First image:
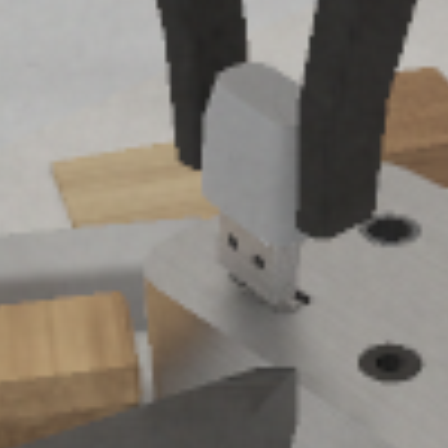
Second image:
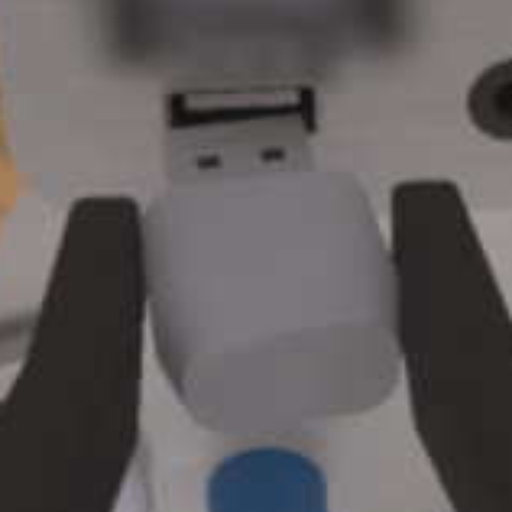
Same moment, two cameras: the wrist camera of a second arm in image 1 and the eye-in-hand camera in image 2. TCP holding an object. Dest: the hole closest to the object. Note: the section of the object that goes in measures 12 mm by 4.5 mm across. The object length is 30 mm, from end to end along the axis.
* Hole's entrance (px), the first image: [270, 288]
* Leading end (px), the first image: [256, 278]
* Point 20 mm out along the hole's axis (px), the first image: [268, 161]
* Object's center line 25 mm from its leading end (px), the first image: [268, 125]
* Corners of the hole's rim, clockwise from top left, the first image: [227, 277], [254, 264], [314, 300], [286, 314]
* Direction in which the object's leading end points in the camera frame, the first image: [-0.13, 0.74, 0.66]
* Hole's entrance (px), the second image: [243, 113]
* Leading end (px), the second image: [232, 142]
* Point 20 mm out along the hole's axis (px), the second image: [247, 256]
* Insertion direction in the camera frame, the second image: [-0.03, -0.52, 0.85]
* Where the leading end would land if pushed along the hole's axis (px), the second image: [231, 130]
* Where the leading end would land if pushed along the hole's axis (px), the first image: [256, 290]
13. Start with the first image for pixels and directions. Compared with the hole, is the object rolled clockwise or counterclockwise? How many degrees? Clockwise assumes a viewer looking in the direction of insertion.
0°
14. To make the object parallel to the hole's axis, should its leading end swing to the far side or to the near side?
Near side
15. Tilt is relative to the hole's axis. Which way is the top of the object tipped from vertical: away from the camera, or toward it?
toward
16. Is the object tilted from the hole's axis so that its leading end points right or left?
Left
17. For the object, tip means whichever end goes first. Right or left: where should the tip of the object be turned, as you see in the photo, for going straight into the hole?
right
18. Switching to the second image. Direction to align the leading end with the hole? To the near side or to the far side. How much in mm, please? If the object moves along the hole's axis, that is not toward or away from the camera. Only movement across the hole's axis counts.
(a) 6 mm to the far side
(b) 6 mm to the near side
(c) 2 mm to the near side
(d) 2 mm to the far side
c
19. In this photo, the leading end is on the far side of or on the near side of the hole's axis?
Far side
